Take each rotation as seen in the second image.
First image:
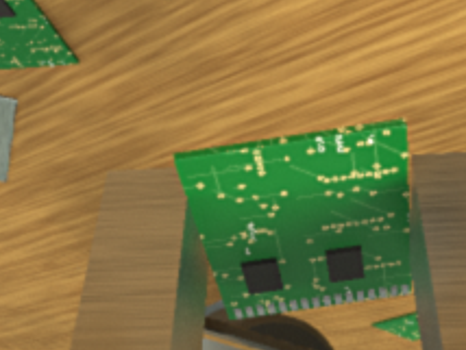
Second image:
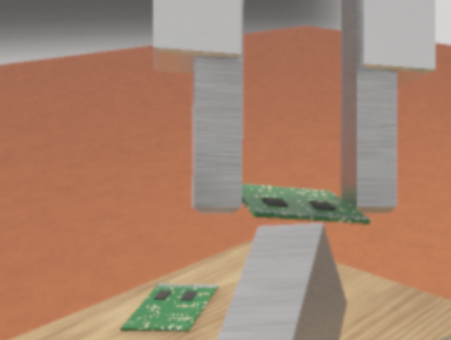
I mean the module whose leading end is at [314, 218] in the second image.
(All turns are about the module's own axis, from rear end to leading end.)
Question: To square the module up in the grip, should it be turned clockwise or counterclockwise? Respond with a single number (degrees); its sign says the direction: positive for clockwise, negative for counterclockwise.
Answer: -5
